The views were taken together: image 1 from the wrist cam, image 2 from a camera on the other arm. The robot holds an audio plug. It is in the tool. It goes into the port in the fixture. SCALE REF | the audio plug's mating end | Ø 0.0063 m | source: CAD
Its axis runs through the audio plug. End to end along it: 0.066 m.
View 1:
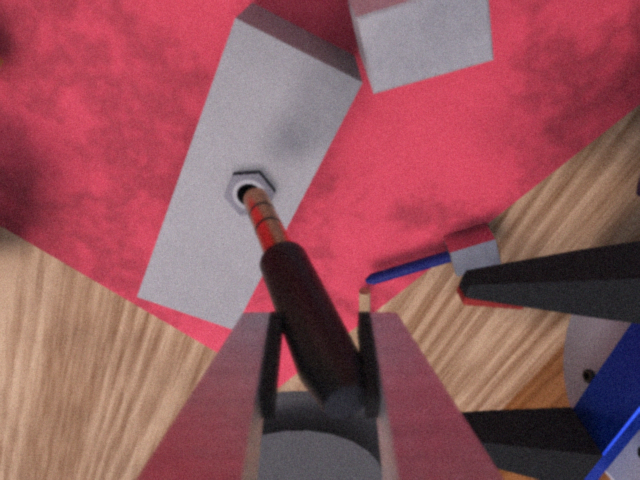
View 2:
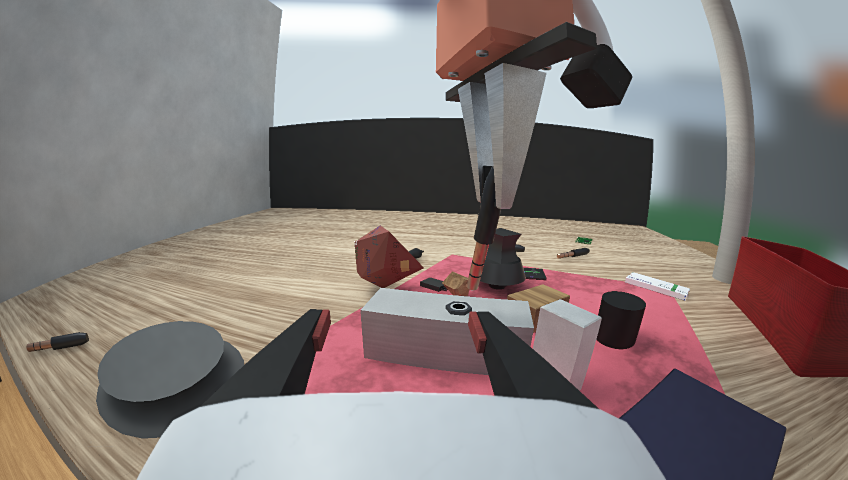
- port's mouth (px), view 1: [249, 195]
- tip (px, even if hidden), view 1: [255, 197]
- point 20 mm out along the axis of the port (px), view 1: [239, 232]
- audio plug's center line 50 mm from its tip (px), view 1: [312, 327]
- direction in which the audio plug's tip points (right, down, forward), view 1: [-0.30, -0.50, 0.81]
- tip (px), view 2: [471, 287]
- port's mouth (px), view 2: [458, 306]
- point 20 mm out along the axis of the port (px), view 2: [461, 272]
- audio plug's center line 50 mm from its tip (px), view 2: [492, 201]
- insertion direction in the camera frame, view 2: [-0.02, 0.97, 0.24]
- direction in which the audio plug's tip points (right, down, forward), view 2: [-0.11, 0.85, 0.51]
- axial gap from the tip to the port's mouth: 12.0 mm
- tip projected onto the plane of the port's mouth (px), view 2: [470, 308]
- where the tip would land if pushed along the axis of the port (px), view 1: [260, 177]

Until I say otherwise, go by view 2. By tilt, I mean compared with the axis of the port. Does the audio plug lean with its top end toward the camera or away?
toward

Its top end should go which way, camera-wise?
Away from the camera.

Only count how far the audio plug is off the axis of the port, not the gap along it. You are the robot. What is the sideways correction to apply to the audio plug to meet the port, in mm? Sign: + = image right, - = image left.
-6.3 mm

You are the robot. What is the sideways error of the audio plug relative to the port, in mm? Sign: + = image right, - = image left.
+6.3 mm

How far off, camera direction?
1.1 mm too close to the camera.

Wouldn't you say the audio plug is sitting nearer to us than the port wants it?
Yes

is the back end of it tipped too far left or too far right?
right

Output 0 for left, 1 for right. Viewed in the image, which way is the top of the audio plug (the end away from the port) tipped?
1

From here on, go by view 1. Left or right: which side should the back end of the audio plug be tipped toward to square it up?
Left
